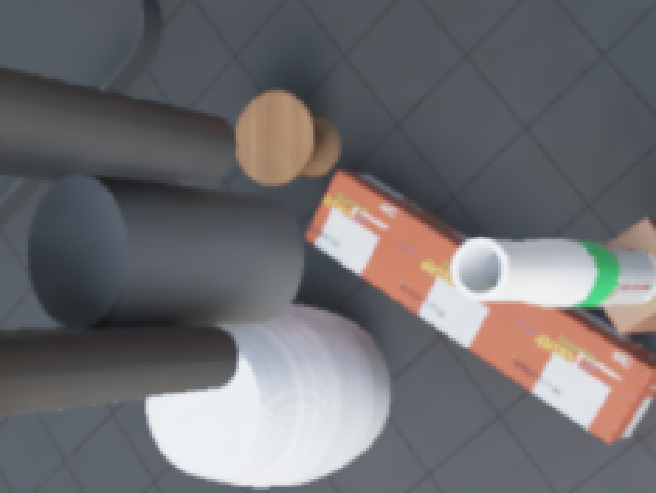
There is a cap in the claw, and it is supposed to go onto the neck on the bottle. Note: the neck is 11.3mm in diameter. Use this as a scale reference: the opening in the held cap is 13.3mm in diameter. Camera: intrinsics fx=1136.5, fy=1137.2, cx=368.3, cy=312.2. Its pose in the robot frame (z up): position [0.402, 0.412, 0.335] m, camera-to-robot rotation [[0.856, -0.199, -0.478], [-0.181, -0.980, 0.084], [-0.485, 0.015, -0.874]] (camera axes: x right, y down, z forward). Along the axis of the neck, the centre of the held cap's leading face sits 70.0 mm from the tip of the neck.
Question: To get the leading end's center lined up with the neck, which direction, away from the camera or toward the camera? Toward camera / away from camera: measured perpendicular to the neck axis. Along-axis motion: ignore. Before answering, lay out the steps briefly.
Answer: Leading end at (255, 258), neck at (479, 269)
Gap along the axis ≈ 70.0 mm
Pushed straight on, it lands at (471, 268)
Its miss has a component of 8.0 px away from the camera
Scale that way ≈ 4.98 px/mm
Offset = 8.0 / 4.98 = 1.6 mm
Answer: Toward
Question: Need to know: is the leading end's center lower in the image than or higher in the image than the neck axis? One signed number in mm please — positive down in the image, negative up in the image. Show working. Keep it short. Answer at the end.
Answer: Leading end at (255, 258), neck at (479, 269)
Gap along the axis ≈ 70.0 mm
Pushed straight on, it lands at (471, 268)
Its miss has a component of 0.2 px up in the image
Scale that way ≈ 5.42 px/mm
Offset = 0.2 / 5.42 = 0.0 mm
Answer: 0.0
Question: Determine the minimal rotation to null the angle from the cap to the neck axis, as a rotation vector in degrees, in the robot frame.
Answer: [2, 7, 0]
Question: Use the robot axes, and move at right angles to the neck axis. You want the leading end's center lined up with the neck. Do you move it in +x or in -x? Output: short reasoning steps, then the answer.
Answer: Move down in the image ≈ 0.0 mm, along [-0.26, -0.97, 0.00]
Move away from the camera ≈ -1.6 mm, along [-0.97, 0.26, 0.00]
x: 0.0 × -0.26 + -1.6 × -0.97 = 1.6 mm
Answer: +x
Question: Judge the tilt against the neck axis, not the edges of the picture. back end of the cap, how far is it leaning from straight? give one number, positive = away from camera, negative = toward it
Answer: +8°
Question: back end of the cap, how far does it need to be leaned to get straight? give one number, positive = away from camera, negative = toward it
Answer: -8°
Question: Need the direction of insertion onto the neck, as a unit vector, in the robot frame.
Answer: [0.00, 0.00, -1.00]
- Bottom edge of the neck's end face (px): (478, 299)
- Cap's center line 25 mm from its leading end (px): (107, 252)
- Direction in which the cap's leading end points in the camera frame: [0.60, -0.01, 0.80]
